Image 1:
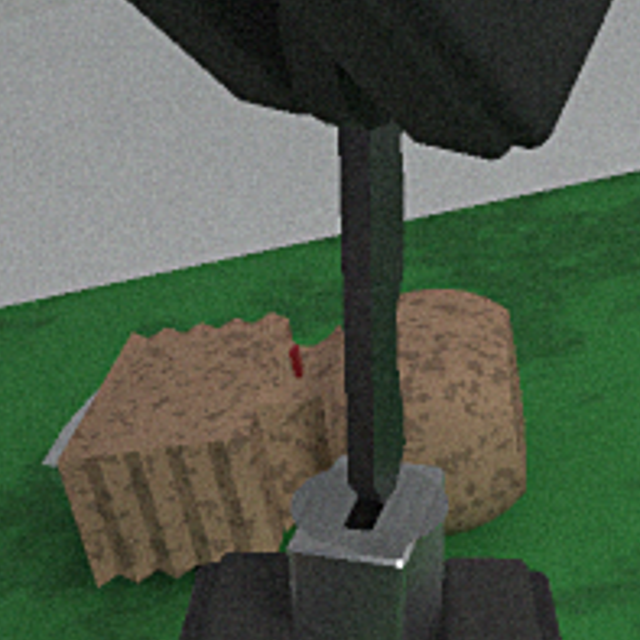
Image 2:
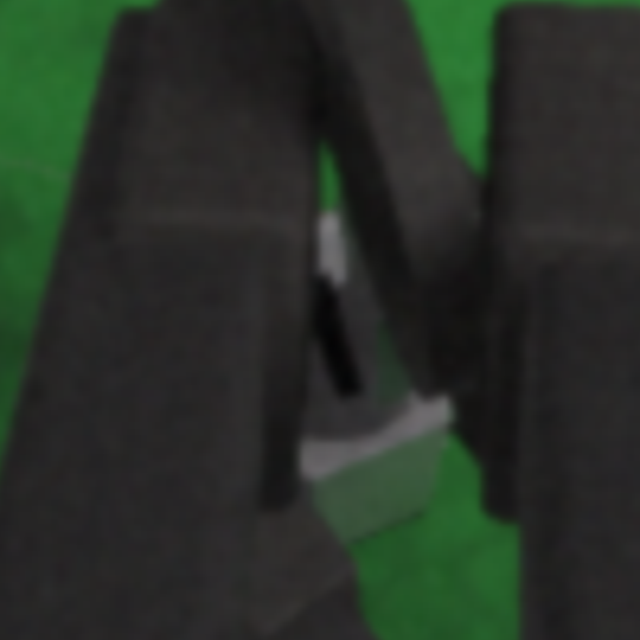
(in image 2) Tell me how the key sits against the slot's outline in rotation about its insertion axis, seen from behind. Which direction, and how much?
Clockwise, 5 degrees
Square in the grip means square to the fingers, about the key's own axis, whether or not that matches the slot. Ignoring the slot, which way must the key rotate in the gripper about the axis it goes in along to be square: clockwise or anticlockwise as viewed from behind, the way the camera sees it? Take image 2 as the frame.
clockwise
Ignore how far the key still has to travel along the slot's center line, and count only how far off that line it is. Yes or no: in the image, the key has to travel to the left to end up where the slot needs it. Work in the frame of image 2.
Yes
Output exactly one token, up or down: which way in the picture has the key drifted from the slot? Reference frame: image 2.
down
